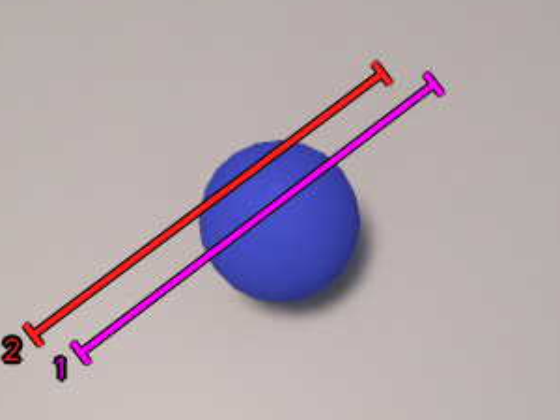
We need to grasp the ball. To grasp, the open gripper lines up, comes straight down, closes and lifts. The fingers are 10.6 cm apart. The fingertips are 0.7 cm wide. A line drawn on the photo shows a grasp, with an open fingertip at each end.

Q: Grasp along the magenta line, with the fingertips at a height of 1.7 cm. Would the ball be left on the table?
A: No
